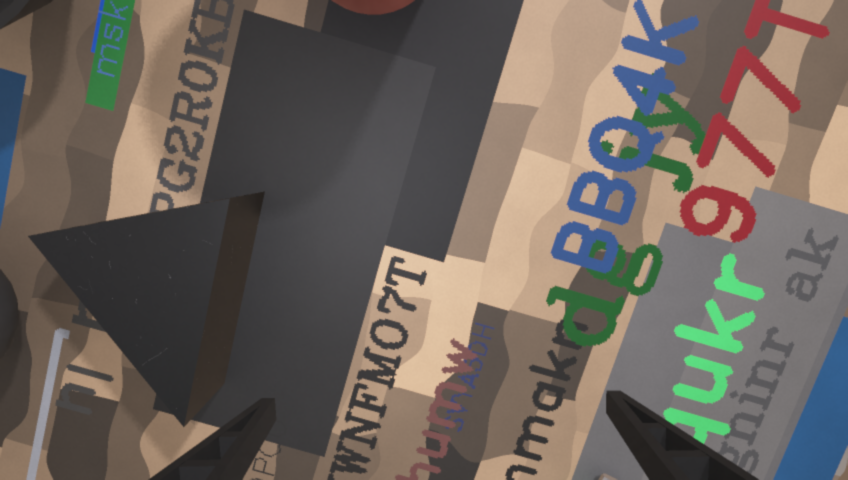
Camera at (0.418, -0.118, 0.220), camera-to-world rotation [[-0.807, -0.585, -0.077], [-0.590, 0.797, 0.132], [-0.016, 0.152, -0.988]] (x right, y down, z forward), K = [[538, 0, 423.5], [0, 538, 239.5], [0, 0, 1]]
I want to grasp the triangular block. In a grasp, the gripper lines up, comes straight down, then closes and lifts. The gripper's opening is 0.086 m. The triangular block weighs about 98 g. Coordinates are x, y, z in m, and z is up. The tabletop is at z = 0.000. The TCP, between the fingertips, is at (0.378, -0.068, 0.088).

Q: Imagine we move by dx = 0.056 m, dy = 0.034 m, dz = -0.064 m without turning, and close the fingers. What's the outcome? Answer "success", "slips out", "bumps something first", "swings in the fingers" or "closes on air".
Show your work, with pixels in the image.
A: Open fingertips: (152, 316) and (378, 311)
Their height above the table: 0.025 m
Way in: a finger hits the triangular block at (133, 336).
Answer: bumps something first

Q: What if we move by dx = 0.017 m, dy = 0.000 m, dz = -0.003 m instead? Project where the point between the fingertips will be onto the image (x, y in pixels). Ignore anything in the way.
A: (386, 362)

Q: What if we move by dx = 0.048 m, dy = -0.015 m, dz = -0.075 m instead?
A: (361, 217)

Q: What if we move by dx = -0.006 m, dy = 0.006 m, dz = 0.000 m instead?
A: (443, 434)

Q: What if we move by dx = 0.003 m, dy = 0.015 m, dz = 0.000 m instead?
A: (397, 441)

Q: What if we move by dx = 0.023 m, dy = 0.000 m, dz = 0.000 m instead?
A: (367, 354)

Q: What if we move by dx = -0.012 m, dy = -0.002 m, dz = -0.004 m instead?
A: (480, 417)
